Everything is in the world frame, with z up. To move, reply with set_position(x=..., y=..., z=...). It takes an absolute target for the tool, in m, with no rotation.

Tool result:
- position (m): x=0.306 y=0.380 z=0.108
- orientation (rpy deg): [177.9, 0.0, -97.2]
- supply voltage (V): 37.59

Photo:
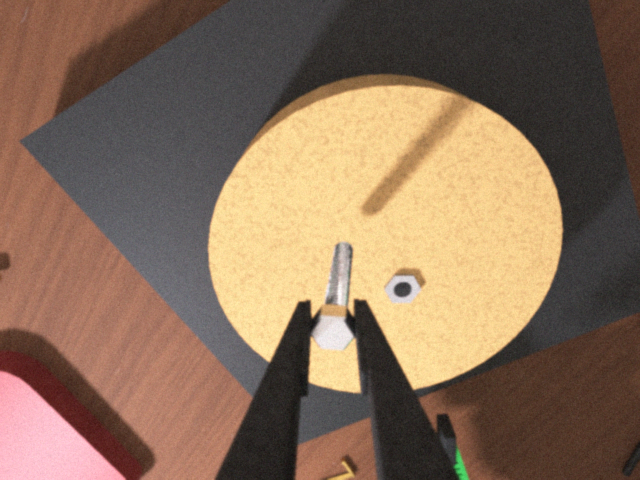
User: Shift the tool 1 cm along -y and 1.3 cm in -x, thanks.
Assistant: set_position(x=0.293, y=0.370, z=0.108)

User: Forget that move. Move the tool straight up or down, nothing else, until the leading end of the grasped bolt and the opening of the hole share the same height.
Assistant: set_position(x=0.306, y=0.380, z=0.100)
